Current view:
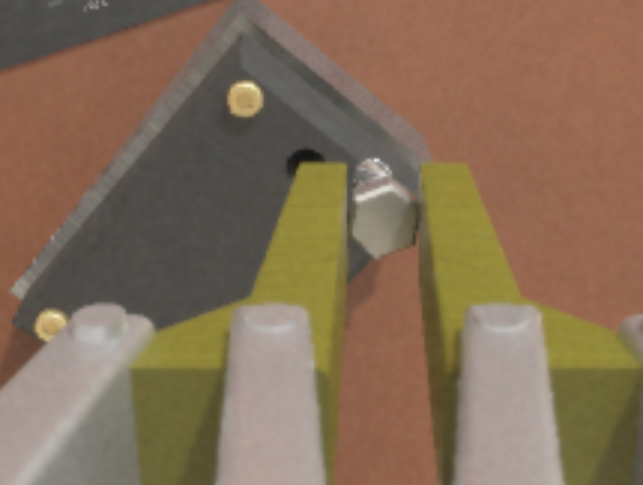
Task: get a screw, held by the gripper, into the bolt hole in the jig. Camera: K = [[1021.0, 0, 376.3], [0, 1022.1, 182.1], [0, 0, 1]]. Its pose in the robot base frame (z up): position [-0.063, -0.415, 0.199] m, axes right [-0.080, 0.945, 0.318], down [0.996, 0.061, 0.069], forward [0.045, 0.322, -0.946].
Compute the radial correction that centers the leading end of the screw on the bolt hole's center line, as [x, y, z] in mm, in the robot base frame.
[3.2, -9.4, -3.1]
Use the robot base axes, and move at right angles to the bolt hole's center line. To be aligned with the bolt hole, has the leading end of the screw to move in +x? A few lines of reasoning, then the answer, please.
Move right ≈ -10.4 mm, along [-0.20, 0.94, 0.27]
Move away from the camera ≈ 1.2 mm, along [0.93, 0.28, -0.25]
x: -10.4 × -0.2 + 1.2 × 0.93 = 3.2 mm
Answer: yes
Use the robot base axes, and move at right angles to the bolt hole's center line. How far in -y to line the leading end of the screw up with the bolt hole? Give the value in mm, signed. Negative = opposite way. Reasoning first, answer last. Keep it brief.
Move right ≈ -10.4 mm, along [-0.20, 0.94, 0.27]
Move away from the camera ≈ 1.2 mm, along [0.93, 0.28, -0.25]
y: -10.4 × 0.94 + 1.2 × 0.28 = -9.4 mm
Answer: 9.4
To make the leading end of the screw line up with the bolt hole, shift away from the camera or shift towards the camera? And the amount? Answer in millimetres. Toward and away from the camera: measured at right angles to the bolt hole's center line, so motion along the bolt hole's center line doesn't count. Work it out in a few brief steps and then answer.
Tip at x=372, y=177, bolt hole at x=306, y=168
Gap along the axis ≈ 11.1 mm
Pushed straight in, it lands at x=367, y=153
Its miss has a component of 6.8 px towards the camera
Scale that way ≈ 5.65 px/mm
Offset = 6.8 / 5.65 = 1.2 mm
Answer: away, 1.2 mm
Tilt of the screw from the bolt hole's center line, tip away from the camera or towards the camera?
away
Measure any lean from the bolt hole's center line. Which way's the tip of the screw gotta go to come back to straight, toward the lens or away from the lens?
Toward
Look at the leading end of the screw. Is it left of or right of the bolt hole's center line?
right
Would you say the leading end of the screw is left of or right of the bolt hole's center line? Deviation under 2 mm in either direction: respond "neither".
right
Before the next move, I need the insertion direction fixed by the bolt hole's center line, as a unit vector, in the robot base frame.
[-0.31, 0.20, -0.93]
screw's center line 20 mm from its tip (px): x=382, y=215
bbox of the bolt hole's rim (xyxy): [285, 148, 326, 187]
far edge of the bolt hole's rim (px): x=308, y=187
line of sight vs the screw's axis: 16 deg
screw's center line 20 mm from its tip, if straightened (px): x=383, y=228
